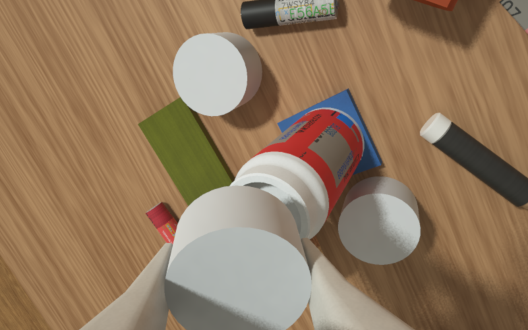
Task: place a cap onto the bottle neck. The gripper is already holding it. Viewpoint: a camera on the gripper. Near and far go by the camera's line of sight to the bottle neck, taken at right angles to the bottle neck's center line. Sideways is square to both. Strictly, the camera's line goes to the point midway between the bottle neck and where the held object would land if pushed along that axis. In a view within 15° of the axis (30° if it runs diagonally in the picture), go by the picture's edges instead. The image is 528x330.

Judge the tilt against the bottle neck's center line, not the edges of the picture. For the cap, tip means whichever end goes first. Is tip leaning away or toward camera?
away

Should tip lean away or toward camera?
toward

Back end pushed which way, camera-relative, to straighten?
Away from the camera.

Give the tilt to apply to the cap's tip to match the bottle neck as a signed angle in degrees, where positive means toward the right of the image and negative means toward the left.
+22°

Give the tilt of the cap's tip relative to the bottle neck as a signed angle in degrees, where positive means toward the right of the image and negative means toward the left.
-22°

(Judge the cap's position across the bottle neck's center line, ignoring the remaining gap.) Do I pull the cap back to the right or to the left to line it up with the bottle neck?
right
